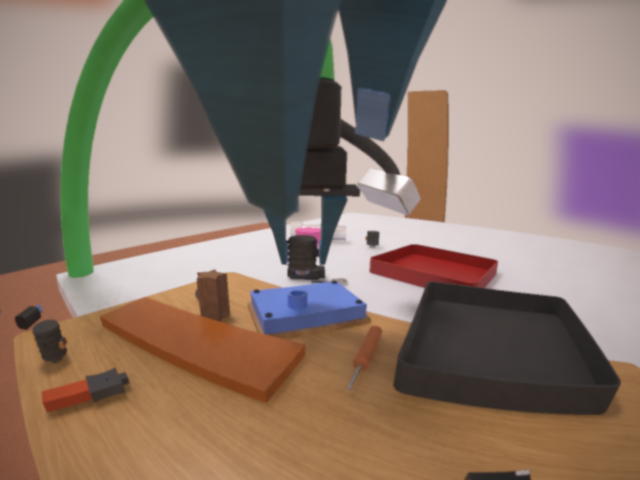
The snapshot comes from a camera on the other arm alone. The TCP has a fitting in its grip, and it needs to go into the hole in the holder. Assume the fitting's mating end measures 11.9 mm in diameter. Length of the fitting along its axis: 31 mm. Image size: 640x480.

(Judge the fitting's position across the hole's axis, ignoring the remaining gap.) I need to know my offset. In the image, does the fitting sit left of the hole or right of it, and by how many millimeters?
Right of it, 4.4 mm
